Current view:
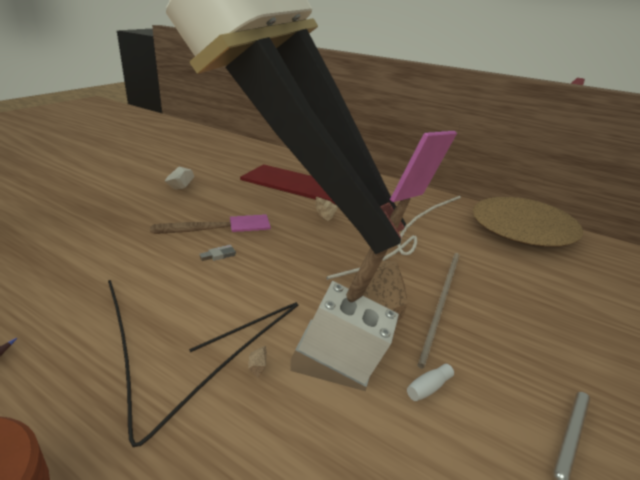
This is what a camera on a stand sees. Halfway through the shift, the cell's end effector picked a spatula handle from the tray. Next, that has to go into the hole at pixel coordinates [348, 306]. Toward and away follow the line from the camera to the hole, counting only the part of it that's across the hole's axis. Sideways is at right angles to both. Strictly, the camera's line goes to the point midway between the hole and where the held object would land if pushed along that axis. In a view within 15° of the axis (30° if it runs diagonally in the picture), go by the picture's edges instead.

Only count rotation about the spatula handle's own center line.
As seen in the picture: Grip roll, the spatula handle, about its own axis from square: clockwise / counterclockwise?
Clockwise
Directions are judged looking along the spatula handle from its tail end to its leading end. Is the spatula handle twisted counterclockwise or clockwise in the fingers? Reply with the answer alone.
Clockwise
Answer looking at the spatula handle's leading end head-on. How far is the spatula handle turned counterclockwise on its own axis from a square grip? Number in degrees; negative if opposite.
27.3
